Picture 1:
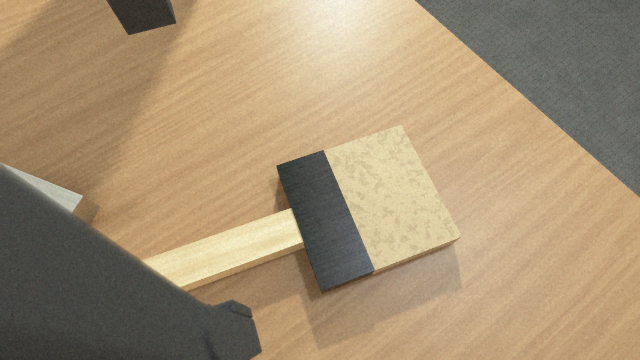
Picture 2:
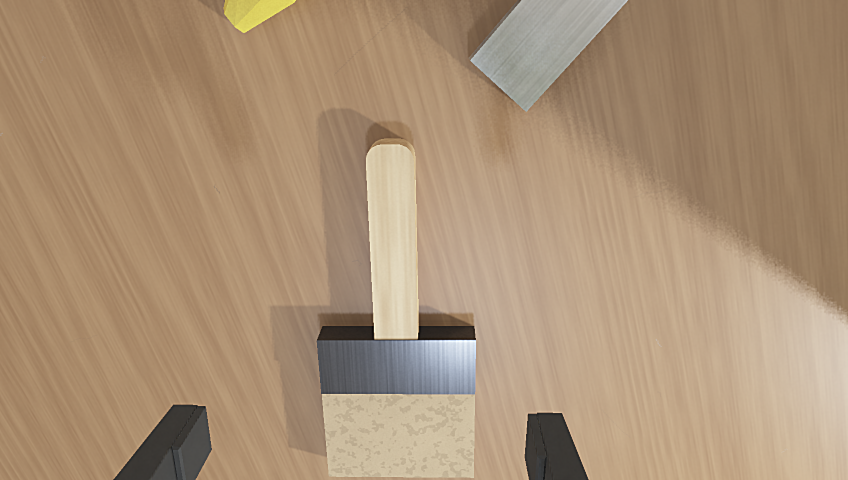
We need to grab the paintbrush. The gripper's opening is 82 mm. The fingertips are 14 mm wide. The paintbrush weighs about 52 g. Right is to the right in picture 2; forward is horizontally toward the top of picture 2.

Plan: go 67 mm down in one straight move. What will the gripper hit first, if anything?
Nothing
